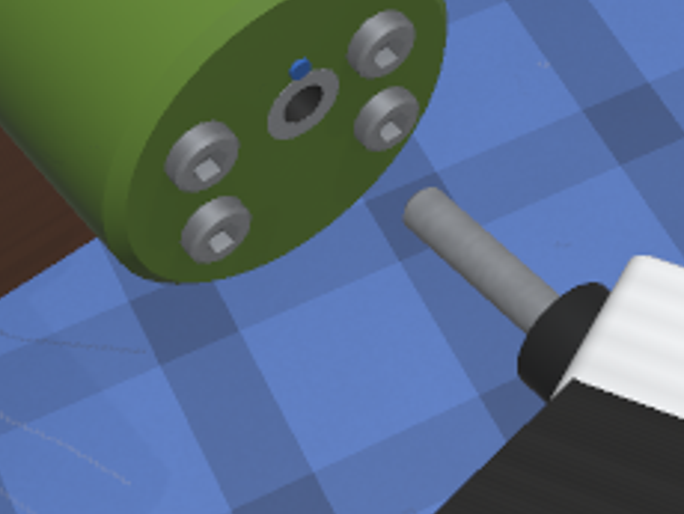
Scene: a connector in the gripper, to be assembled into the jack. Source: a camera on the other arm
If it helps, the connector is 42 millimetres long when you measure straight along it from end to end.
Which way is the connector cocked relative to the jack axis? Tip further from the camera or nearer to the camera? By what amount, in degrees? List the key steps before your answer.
If it were straight, the connector would be seen about 62° from end-on
It's seen about 56° from end-on
Its tail end leans 62 - 56 = 6° nearer to the camera, so its tip points further from the camera
Final answer: 6° further
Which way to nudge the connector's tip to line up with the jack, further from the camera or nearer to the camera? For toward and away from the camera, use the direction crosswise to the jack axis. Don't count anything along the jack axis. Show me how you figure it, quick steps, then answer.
Tip at (418, 203), jack at (303, 104)
Gap along the axis ≈ 15.7 mm
Pushed straight in, it lands at (301, 87)
Its miss has a component of 13.2 px nearer to the camera
Scale that way ≈ 6.25 px/mm
Offset = 13.2 / 6.25 = 2.1 mm
Final answer: further
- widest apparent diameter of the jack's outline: 50 px
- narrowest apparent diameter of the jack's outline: 26 px
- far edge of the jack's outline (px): (312, 113)
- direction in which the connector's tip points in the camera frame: [-0.66, -0.51, 0.54]
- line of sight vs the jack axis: 58°
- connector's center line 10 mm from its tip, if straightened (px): (497, 283)
